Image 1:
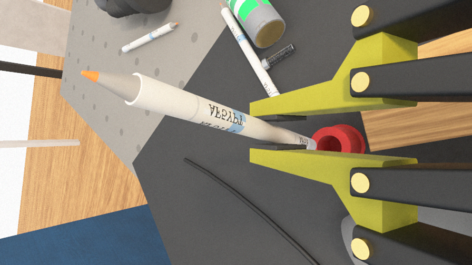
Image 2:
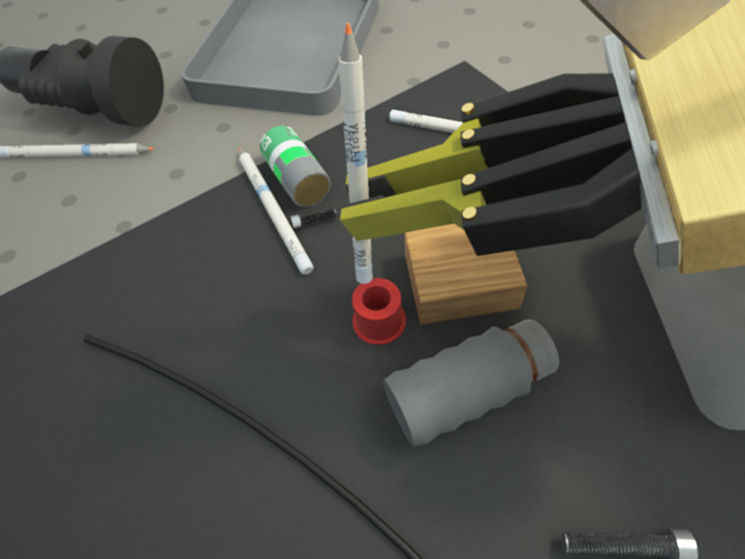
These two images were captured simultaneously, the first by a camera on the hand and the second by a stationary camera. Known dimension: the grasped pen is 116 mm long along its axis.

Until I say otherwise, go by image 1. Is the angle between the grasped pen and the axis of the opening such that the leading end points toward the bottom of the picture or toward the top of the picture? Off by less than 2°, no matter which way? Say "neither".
Down

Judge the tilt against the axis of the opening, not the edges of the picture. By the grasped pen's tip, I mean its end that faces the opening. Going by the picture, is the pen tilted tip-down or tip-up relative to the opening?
tip-down

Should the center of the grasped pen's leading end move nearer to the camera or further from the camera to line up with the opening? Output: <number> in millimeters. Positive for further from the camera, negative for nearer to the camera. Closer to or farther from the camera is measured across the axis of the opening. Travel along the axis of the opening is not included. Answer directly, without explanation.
-4.6

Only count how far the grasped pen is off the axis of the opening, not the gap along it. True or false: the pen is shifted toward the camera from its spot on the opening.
False

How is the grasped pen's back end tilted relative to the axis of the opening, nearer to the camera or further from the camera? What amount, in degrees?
2.8° nearer

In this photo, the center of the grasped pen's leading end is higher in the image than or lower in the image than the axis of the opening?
Higher

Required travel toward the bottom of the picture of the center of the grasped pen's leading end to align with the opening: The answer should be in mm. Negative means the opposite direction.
2.0
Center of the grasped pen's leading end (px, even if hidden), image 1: (310, 145)
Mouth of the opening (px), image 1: (329, 147)
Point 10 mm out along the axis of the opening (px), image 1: (322, 148)
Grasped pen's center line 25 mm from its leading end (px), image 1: (289, 139)
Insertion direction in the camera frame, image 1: [0.64, 0.00, 0.77]
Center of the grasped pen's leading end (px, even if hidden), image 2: (364, 278)
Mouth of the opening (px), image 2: (376, 298)
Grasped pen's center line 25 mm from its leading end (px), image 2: (361, 240)
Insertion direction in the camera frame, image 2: [0.07, 0.55, 0.83]
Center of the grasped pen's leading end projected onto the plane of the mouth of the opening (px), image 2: (366, 295)
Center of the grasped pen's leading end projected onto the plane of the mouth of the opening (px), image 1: (320, 144)

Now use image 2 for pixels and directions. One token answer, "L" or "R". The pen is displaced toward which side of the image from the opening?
L

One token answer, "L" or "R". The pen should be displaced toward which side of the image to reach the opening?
R
